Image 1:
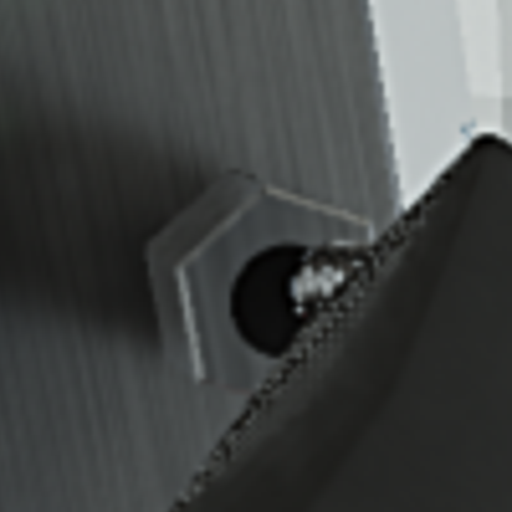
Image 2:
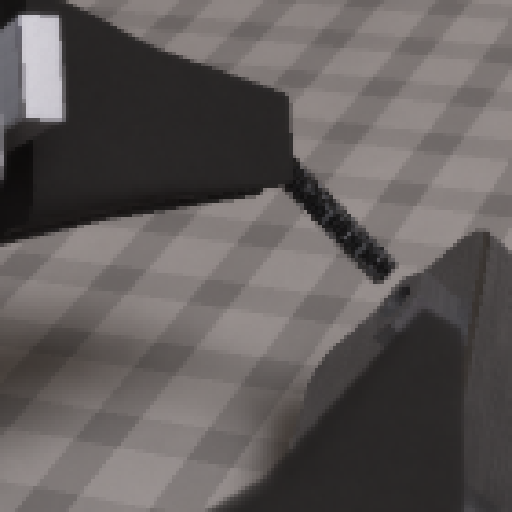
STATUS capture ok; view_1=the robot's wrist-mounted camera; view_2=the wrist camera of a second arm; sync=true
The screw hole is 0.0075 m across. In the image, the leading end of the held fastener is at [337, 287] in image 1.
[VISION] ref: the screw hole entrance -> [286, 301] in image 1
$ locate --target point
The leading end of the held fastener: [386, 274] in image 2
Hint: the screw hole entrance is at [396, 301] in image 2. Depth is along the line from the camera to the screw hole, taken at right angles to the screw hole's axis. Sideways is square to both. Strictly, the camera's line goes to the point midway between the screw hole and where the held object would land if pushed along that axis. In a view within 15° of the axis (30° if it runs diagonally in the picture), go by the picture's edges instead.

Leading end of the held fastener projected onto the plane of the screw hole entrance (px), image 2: [405, 290]
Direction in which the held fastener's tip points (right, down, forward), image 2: [0.67, 0.66, 0.34]
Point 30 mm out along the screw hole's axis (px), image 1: [445, 394]
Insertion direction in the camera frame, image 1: [-0.30, -0.15, 0.94]
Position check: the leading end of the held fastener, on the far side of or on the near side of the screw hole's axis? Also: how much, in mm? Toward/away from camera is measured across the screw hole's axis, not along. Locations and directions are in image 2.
Near side, 0.1 mm
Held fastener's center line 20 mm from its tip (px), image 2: [307, 192]
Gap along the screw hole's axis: 4.6 mm
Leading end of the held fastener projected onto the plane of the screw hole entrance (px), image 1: [316, 275]
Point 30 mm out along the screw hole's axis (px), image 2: [268, 191]
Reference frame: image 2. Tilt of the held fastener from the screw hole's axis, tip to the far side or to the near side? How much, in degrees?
Near side, 4°
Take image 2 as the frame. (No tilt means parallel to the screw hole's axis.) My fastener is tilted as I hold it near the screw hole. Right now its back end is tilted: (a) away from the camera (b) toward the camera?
a
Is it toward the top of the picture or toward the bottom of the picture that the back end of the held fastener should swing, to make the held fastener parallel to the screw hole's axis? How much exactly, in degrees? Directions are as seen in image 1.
Down, 6°
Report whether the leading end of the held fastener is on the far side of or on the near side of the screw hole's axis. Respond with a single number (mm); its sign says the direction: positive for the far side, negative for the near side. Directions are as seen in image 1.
0.9
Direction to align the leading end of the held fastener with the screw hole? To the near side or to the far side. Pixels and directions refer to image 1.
Near side
